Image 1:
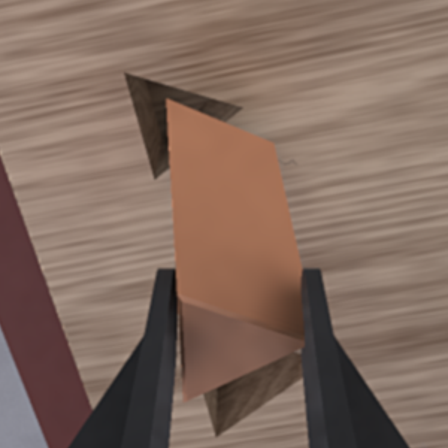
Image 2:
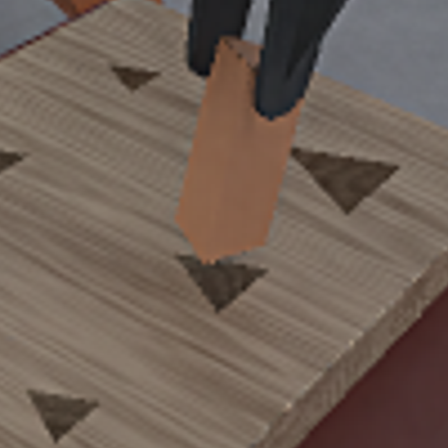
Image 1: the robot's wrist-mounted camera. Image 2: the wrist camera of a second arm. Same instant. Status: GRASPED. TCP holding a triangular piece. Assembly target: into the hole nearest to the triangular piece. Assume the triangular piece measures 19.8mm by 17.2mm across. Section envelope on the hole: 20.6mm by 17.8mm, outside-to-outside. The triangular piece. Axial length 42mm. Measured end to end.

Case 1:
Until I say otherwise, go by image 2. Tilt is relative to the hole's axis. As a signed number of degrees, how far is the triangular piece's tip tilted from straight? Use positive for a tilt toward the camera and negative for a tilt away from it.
+11°
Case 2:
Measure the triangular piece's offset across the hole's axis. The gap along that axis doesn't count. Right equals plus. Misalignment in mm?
-3 mm
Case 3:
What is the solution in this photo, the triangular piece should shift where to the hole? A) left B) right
B
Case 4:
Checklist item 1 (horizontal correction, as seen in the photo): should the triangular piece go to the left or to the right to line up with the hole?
Right
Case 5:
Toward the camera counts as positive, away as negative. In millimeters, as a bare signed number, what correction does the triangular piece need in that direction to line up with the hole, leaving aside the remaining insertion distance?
5
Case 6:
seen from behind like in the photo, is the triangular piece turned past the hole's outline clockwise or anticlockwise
clockwise
